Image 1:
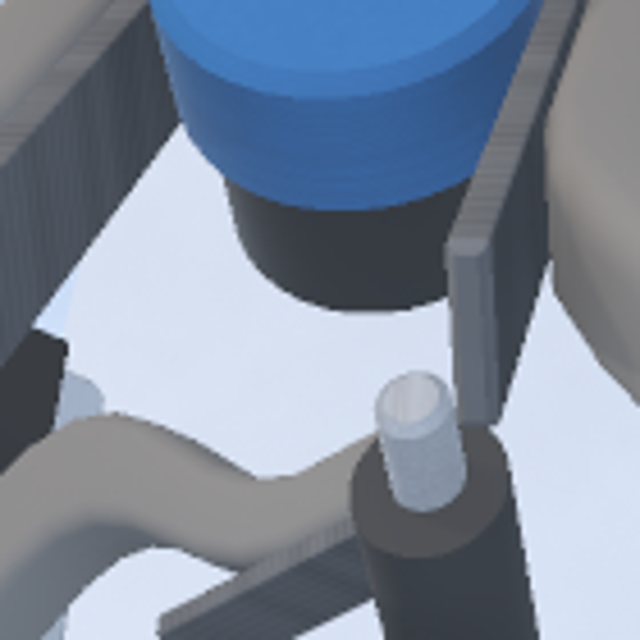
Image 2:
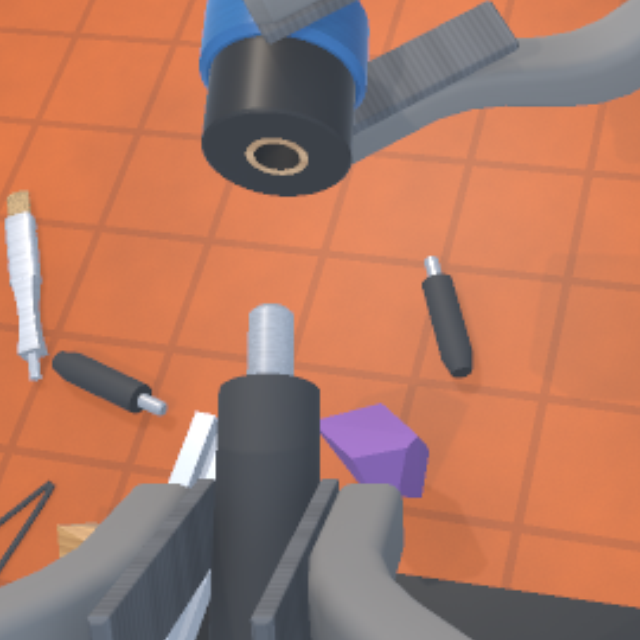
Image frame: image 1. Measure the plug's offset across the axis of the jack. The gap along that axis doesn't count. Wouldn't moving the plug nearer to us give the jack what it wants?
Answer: No
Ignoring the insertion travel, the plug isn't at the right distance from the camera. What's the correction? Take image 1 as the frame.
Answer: Move it farther from the camera.
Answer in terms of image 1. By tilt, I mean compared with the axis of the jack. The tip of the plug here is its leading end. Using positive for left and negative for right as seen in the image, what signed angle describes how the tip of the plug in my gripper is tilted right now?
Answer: 2°
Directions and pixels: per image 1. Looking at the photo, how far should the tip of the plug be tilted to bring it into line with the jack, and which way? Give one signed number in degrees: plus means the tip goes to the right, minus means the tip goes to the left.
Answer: 2°
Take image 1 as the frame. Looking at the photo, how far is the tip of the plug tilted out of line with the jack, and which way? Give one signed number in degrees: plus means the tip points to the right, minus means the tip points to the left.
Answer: -2°
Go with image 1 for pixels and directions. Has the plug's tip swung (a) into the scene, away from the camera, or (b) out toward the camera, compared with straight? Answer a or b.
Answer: a
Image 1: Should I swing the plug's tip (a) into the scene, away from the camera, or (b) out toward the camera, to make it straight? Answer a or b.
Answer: b
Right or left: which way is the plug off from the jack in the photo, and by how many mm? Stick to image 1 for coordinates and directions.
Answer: Left, 1 mm
